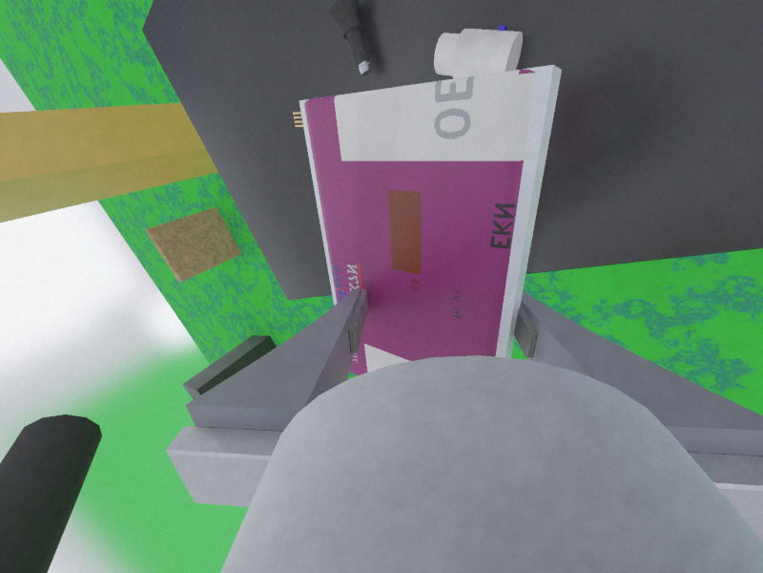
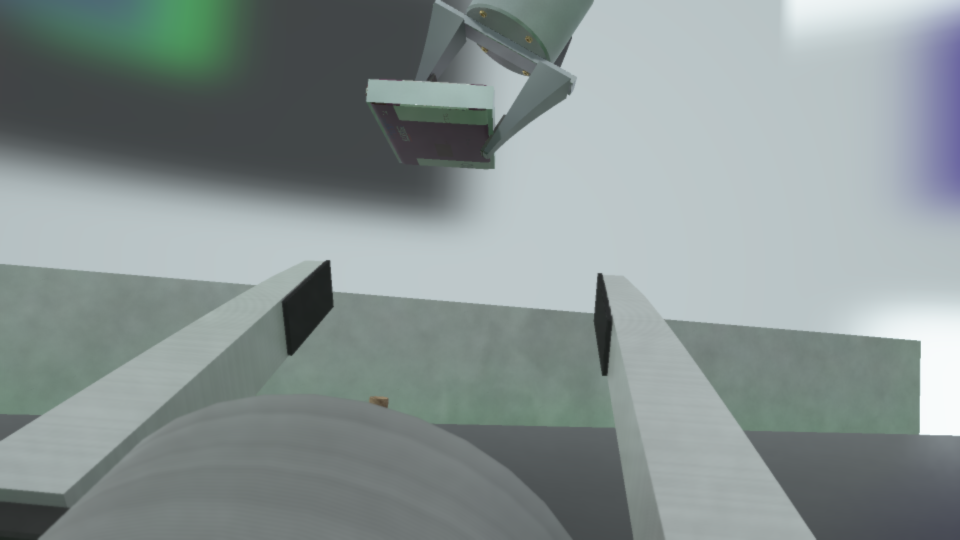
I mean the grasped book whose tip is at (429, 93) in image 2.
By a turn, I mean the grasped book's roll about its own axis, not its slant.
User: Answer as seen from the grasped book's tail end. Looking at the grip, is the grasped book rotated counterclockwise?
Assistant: No

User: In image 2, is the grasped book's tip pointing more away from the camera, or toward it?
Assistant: Toward

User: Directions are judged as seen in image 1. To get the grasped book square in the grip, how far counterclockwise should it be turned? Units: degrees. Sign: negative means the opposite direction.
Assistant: 28

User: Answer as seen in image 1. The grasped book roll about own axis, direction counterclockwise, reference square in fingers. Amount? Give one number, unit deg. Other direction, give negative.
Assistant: -28
